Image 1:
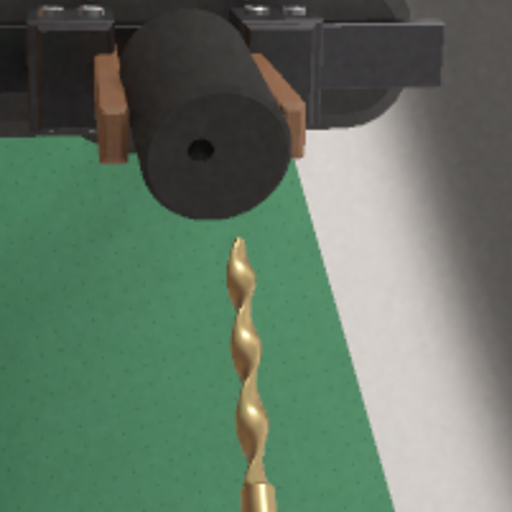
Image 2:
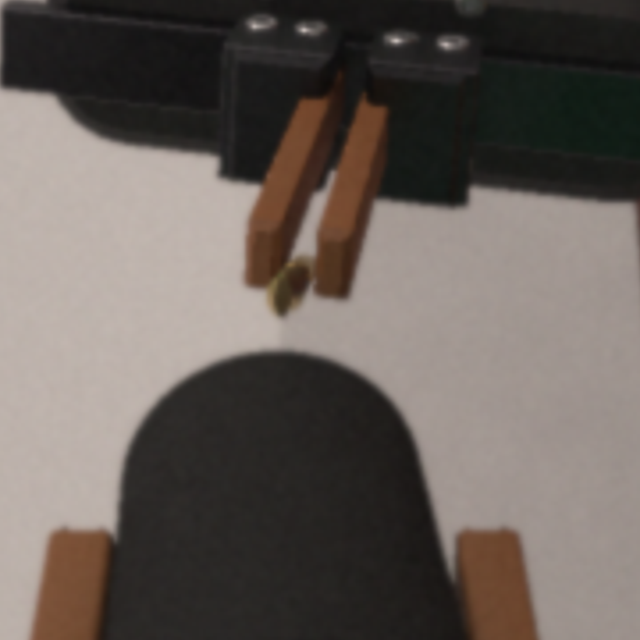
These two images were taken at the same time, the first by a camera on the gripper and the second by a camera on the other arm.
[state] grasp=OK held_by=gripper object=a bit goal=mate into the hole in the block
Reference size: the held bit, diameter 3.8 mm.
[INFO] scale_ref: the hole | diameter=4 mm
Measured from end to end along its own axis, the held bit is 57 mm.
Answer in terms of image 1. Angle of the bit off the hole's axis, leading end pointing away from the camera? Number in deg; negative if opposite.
-20
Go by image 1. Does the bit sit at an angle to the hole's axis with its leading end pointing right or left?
right
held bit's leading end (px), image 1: [238, 245]
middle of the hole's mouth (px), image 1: [200, 150]
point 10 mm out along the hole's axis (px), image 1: [212, 183]
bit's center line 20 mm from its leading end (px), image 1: [249, 391]
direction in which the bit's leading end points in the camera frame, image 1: [-0.09, -0.73, 0.67]
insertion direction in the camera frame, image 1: [-0.23, -0.41, 0.88]
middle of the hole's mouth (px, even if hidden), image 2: [306, 465]
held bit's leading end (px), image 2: [282, 298]
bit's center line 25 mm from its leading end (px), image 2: [293, 282]
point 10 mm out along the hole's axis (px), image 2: [298, 397]
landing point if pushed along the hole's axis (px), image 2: [302, 460]
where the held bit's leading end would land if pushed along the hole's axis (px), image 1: [203, 147]
